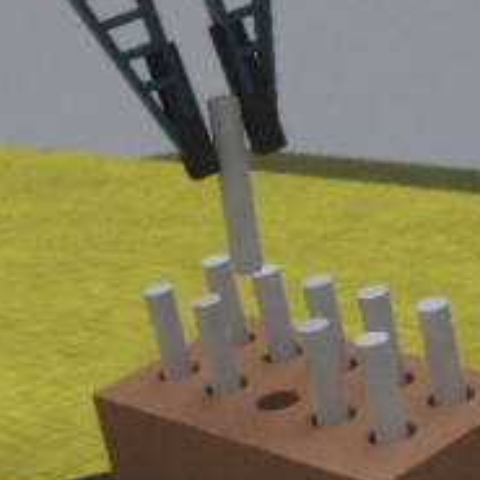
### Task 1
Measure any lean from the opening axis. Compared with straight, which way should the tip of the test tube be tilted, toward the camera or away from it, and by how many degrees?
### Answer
Away from the camera, 5°
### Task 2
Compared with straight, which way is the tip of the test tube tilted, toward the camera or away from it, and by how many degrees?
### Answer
Toward the camera, 5°
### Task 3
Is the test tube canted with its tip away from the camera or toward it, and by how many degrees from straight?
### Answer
Tip toward the camera, 5°
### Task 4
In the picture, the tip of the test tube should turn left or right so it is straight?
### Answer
right
